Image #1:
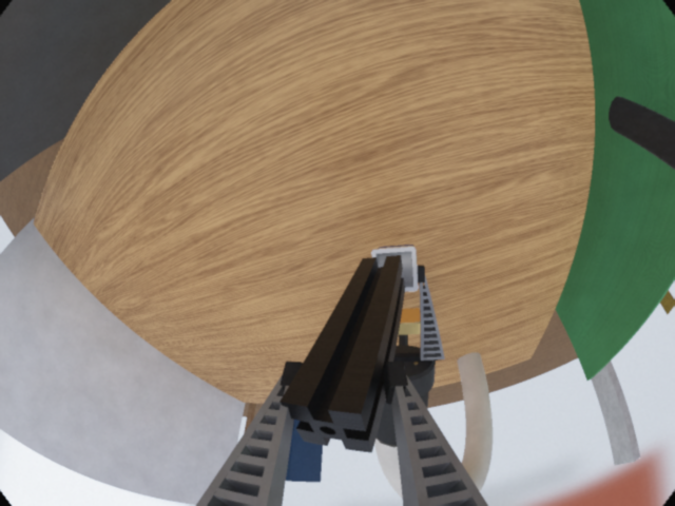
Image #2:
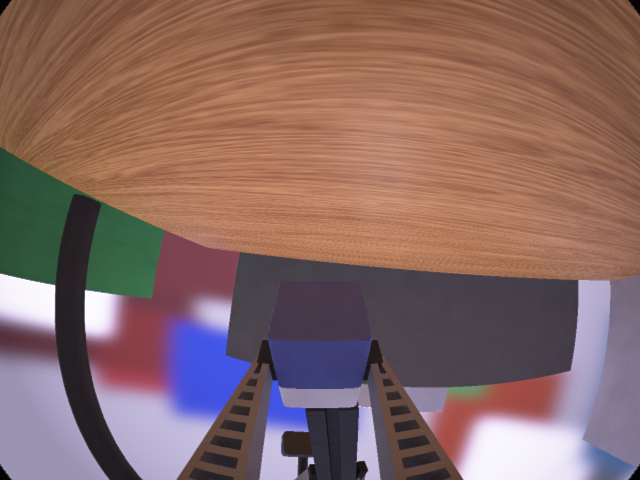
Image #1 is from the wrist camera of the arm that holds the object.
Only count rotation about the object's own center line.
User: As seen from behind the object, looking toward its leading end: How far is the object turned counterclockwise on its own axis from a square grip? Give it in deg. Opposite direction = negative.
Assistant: 12
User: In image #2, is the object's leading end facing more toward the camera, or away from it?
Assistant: Toward
